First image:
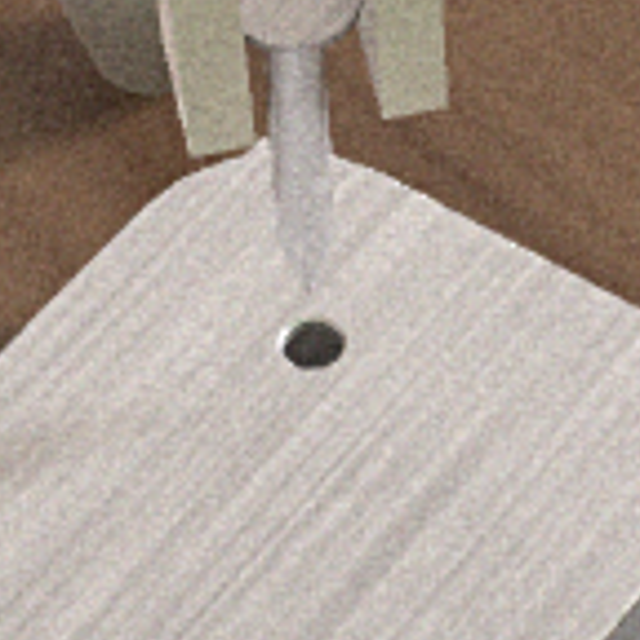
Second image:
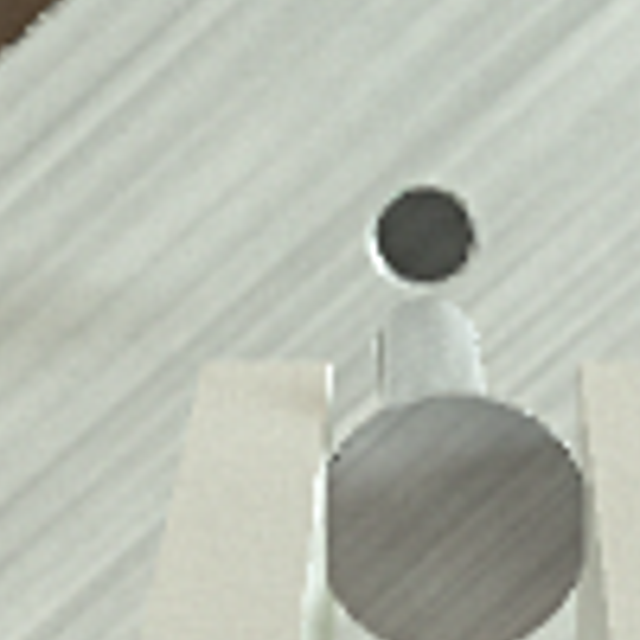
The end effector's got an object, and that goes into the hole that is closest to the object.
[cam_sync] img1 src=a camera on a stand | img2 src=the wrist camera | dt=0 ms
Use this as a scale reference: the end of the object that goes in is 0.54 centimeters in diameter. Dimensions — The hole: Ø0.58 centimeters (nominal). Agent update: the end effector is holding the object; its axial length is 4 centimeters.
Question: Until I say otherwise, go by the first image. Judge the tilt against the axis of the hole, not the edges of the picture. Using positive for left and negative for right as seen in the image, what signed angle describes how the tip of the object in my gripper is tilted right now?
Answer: 3°

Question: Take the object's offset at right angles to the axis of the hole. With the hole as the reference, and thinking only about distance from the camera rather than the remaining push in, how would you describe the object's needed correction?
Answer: Further from the camera
